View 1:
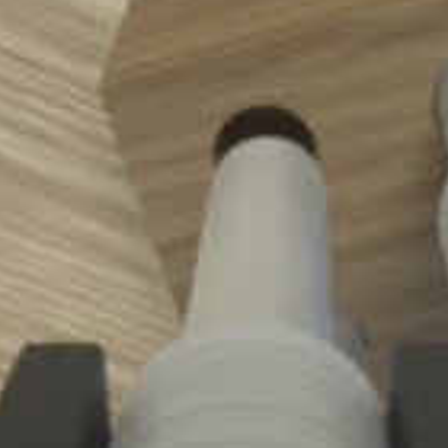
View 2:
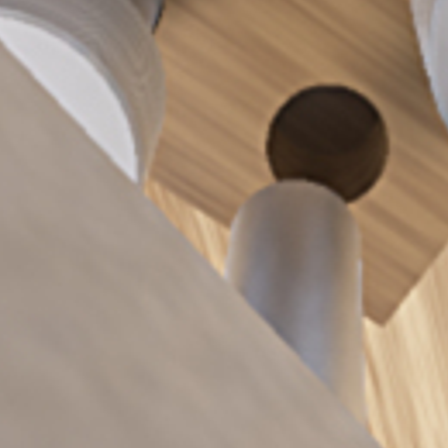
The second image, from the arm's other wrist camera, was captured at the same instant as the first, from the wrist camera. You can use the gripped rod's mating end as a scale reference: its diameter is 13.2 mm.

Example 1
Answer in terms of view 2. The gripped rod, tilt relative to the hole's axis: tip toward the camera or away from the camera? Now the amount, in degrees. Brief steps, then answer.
If it were straight, the gripped rod would be seen about 21° from end-on
It's seen about 24° from end-on
Its rear end leans 24 - 21 = 3° away from the camera, so its tip points toward the camera
Final answer: 3° toward
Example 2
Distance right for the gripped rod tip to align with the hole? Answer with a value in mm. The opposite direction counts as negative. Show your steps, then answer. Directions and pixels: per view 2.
Tip at x=295, y=239, hole at x=327, y=147
Gap along the axis ≈ 21.5 mm
Pushed straight in, it lands at x=296, y=169
Its miss has a component of 30.9 px left
Scale that way ≈ 8.78 px/mm
Offset = 30.9 / 8.78 = 3.5 mm
Final answer: 3.5
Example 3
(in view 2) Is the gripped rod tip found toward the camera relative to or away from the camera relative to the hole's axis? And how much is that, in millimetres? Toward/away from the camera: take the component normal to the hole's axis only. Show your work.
View 2: tip at x=295, y=239, hole at x=327, y=147
View 1: tip at x=268, y=191, hole at x=265, y=157
Let g be the gap along the axis, d the offset away from view 2's camera, and s the offset to the right in view 2
s ≈ -3.5 mm
In view 2 it looks 8.7 mm out along the axis: 0.3 g + 0.95 d + 0.04 s = 8.7
In view 1 it looks 3.7 mm out along the axis: 0.36 g - 0.6 d + 0.72 s = 3.7
Solving: g = 21.5 mm, d = 2.5 mm
Final answer: 2.5 mm away
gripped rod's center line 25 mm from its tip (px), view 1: x=262, y=281
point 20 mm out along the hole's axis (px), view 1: x=265, y=220
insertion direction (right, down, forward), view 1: [0.00, -0.59, 0.81]
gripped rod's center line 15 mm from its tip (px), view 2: x=291, y=307
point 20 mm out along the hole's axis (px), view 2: x=329, y=210
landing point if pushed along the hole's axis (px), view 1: x=268, y=125
